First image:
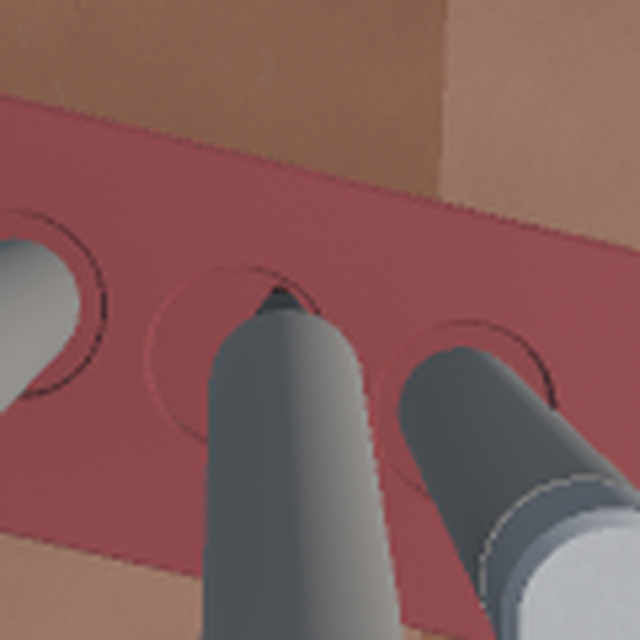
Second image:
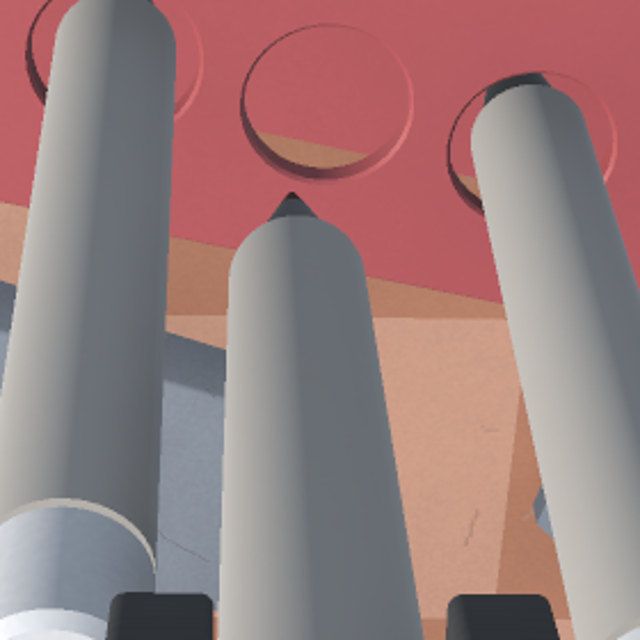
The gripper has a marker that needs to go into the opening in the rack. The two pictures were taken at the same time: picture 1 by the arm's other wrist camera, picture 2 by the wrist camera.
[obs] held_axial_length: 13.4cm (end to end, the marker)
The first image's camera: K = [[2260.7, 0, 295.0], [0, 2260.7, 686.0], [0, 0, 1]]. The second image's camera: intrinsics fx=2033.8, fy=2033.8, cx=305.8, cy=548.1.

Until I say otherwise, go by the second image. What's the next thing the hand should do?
Tilt the marker's tail end 12° away from the camera, pivoting on its leading end. Move the marker 5 mm right and 7 mm towards the camera. Then push it straight in.
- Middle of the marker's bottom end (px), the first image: [279, 291]
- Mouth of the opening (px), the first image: [239, 360]
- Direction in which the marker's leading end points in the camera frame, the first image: [-0.02, -0.43, 0.90]
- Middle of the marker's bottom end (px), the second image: [291, 197]
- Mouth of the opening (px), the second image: [327, 106]
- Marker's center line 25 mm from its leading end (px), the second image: [296, 268]
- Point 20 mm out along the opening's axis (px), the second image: [335, 192]
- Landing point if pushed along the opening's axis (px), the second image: [290, 168]
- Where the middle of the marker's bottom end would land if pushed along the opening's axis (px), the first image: [278, 286]
